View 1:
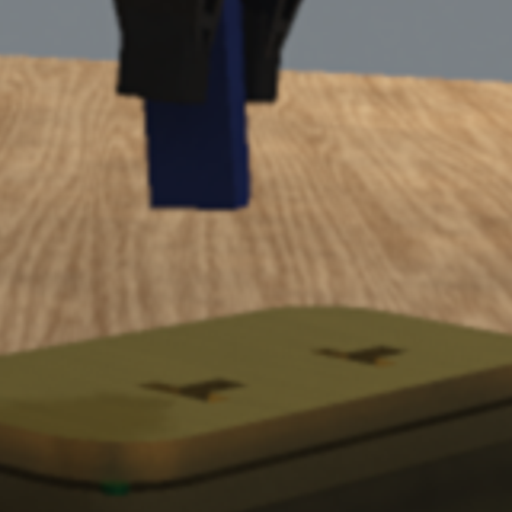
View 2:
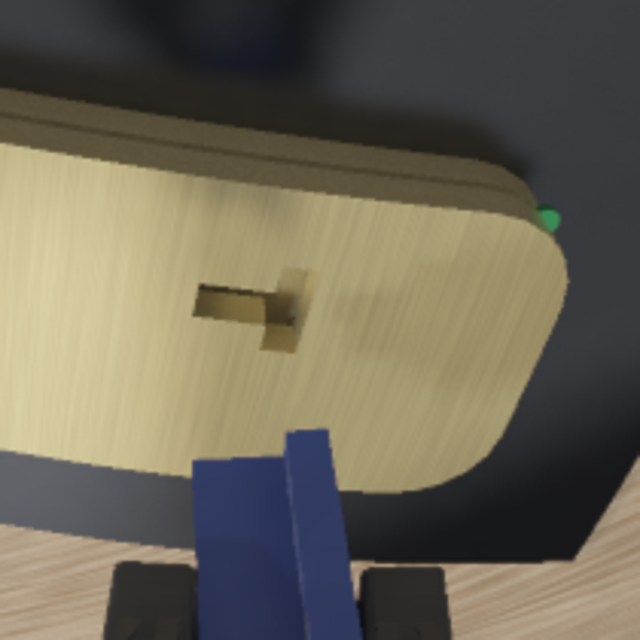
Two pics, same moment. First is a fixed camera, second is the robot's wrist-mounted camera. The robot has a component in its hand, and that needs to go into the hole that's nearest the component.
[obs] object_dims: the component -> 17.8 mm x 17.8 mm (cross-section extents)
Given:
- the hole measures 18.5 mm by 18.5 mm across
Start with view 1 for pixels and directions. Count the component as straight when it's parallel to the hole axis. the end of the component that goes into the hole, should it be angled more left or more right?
left

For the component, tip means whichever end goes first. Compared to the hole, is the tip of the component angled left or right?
Right.

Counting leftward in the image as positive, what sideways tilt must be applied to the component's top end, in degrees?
-6.5°
